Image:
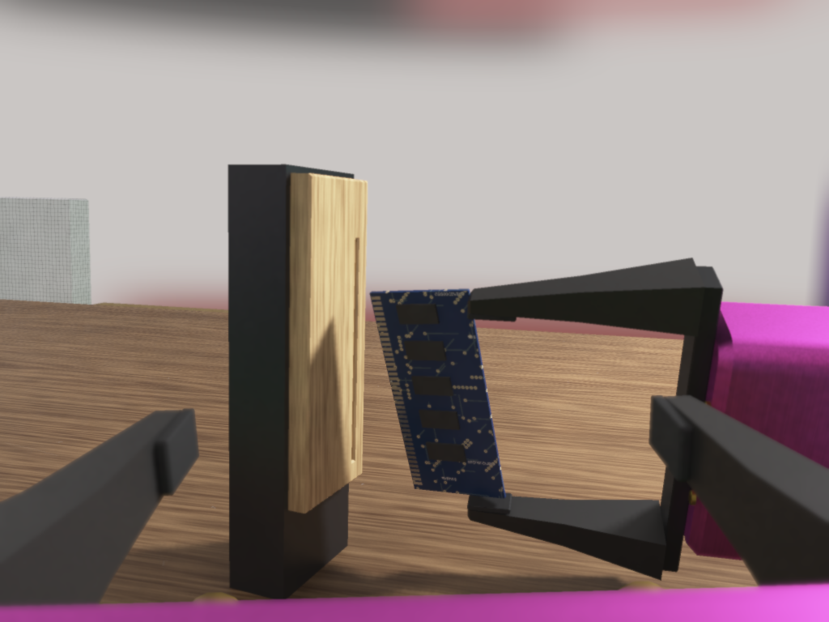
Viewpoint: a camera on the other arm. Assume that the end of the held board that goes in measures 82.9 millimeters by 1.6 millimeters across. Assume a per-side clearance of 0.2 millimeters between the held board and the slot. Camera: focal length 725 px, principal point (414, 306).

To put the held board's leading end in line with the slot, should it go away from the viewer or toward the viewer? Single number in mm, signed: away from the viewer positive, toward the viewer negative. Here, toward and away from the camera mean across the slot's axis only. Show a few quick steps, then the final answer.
Leading end at (393, 395), slot at (355, 352)
Gap along the axis ≈ 14.4 mm
Pushed straight in, it lands at (358, 390)
Its miss has a component of 8.3 px away from the viewer
Scale that way ≈ 1.17 px/mm
Offset = 8.3 / 1.17 = 7.1 mm
Final answer: -7.1

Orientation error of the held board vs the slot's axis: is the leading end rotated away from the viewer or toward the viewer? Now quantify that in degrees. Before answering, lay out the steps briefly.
If it were straight, the held board would be seen about 67° from end-on
It's seen about 62° from end-on
Its rear end leans 67 - 62 = 5° toward the viewer, so its leading end points away from the viewer
Final answer: away, 5 deg

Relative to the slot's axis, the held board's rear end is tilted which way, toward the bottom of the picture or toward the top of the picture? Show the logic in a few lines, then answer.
Leading end at (393, 395)
30 mm back along its center line: (469, 398)
If it were straight, that would be at (470, 405)
The difference has a component of 6.3 px toward the top of the picture
At about 2.85 px/mm, that's 6.3 / 2.85 = 2.2 mm
Its rear end leans asin(2.2 / 30) = 4° that way, so its leading end points toward the bottom of the picture
Final answer: up

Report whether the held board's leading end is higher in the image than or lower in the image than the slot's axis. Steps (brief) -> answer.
Leading end at (393, 395), slot at (355, 352)
Gap along the axis ≈ 14.4 mm
Pushed straight in, it lands at (358, 390)
Its miss has a component of 37.9 px toward the bottom of the picture
Scale that way ≈ 2.68 px/mm
Offset = 37.9 / 2.68 = 14.1 mm
Final answer: lower

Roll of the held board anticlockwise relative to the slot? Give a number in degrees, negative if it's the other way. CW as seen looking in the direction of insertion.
18

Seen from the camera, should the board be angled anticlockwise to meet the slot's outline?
No
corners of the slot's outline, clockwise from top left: (355, 243), (358, 243), (354, 456), (352, 457)
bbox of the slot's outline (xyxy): [352, 243, 358, 457]
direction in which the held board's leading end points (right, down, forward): [-0.90, 0.01, 0.44]
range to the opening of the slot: 27.0 cm
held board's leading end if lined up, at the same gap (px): (390, 355)
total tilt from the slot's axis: 7 deg
